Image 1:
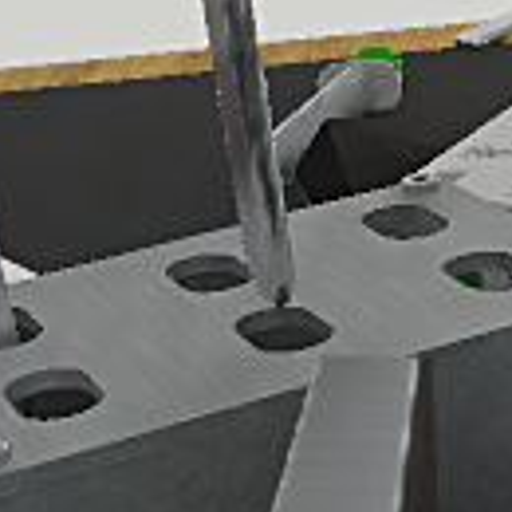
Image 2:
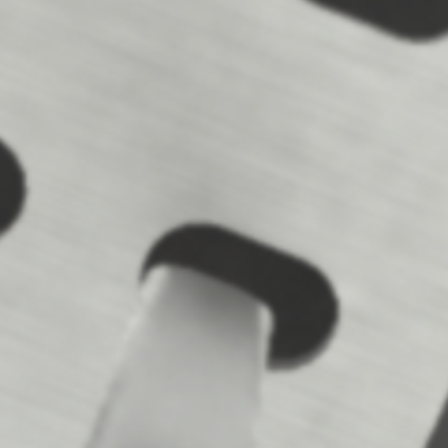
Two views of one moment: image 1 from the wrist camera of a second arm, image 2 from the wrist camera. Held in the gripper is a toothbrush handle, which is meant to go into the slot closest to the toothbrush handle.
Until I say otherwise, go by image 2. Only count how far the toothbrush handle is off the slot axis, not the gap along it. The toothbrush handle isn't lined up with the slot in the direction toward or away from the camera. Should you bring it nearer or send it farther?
Farther

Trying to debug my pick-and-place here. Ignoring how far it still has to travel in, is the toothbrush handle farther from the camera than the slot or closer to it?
Closer

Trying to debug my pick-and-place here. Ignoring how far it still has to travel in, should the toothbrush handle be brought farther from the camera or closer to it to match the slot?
Farther

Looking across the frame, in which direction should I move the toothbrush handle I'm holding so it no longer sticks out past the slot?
To the right.

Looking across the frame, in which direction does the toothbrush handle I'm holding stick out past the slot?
To the left.
